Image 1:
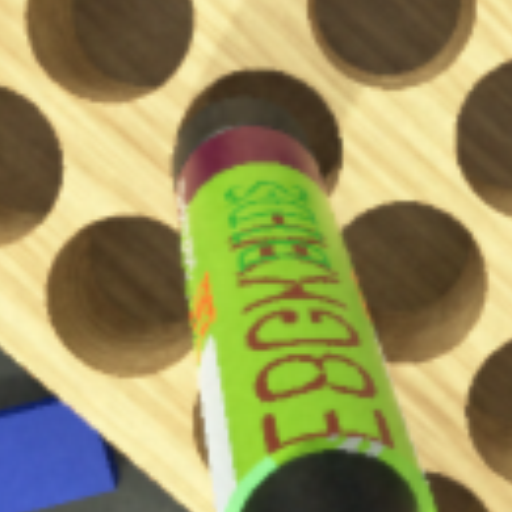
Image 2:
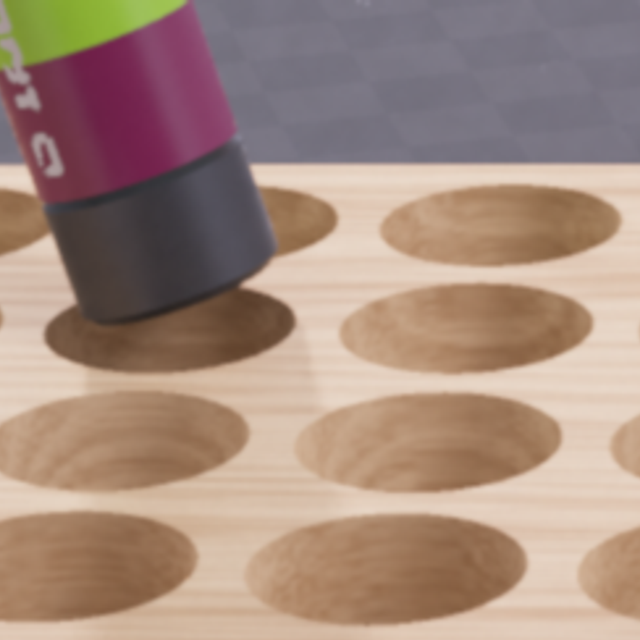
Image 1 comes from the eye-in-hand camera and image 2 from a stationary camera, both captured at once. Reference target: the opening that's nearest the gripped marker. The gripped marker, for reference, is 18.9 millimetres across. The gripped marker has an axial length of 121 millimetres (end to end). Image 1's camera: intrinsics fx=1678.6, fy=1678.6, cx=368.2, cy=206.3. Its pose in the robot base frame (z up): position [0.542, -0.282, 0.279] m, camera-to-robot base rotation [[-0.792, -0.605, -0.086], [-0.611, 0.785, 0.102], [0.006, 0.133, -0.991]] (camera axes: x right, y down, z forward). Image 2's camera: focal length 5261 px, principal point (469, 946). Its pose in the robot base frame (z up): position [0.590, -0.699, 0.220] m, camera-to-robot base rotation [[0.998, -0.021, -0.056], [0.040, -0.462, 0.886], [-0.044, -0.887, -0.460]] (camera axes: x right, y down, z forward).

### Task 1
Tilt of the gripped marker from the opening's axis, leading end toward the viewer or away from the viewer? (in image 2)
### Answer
Toward
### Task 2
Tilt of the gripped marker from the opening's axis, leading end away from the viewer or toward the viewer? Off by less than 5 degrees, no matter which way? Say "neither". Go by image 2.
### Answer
Toward
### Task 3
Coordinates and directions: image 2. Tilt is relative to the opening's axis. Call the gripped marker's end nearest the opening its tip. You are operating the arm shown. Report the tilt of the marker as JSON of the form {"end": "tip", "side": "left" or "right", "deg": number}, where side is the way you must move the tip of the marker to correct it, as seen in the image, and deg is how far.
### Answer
{"end": "tip", "side": "left", "deg": 15}
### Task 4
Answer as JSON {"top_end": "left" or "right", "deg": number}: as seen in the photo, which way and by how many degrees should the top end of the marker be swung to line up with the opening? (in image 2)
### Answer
{"top_end": "right", "deg": 15}
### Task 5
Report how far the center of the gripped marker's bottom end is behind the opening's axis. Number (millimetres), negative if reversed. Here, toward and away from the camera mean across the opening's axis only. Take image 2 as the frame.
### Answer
2
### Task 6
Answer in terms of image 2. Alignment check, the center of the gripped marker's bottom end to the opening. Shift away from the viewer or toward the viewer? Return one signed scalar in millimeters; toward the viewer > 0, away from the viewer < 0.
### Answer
2
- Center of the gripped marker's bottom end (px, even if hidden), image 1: (241, 160)
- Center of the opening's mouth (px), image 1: (258, 152)
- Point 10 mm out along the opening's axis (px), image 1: (254, 160)
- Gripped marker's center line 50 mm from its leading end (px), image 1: (281, 331)
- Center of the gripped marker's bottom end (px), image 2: (183, 290)
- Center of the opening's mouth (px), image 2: (169, 327)
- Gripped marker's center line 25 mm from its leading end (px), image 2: (88, 26)
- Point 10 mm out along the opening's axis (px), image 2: (162, 221)
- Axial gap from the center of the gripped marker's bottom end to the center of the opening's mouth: 3 mm
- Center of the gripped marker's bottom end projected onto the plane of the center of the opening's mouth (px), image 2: (185, 318)
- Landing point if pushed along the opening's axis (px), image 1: (242, 158)
